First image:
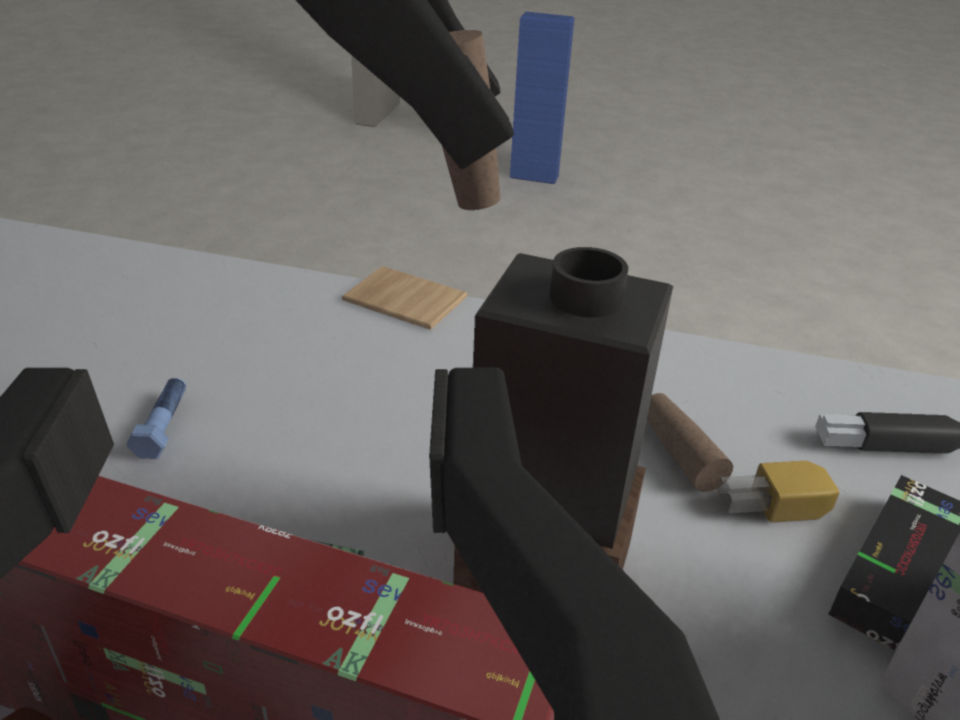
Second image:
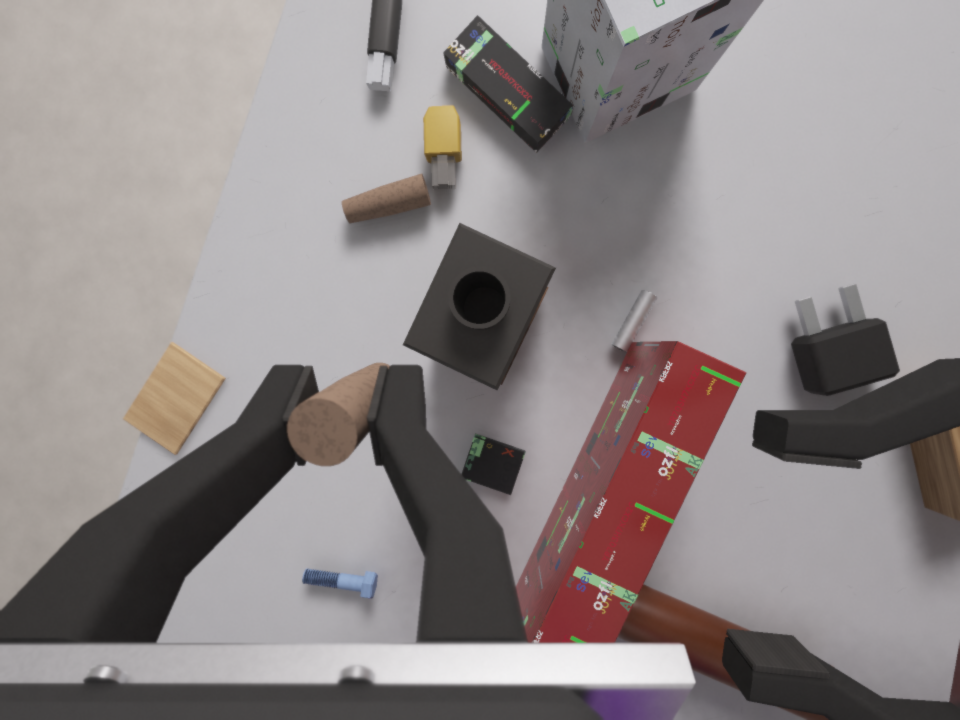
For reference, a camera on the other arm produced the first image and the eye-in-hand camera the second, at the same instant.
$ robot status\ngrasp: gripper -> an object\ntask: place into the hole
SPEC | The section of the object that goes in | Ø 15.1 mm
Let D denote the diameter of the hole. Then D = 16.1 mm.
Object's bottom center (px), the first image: [479, 201]
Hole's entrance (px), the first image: [590, 264]
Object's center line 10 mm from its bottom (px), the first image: [473, 166]
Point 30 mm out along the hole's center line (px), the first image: [605, 151]
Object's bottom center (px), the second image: [380, 381]
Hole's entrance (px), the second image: [479, 297]
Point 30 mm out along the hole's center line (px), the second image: [473, 286]
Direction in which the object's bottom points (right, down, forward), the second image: [0.12, -0.22, 0.97]
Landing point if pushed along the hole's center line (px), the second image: [383, 380]
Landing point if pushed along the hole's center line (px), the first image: [478, 213]

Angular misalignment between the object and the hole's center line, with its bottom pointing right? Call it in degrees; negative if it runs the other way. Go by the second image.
4

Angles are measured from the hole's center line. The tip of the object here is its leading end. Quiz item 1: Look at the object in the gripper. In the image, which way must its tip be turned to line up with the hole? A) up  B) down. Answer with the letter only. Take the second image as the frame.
B

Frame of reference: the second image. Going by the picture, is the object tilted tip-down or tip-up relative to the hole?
tip-up

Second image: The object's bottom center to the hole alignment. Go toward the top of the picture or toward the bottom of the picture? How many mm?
Up, 25.5 mm

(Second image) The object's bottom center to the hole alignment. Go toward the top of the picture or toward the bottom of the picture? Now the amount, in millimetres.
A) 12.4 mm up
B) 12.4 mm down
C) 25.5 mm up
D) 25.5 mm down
C

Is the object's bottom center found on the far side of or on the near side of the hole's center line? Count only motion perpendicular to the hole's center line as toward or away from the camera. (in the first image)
Far side
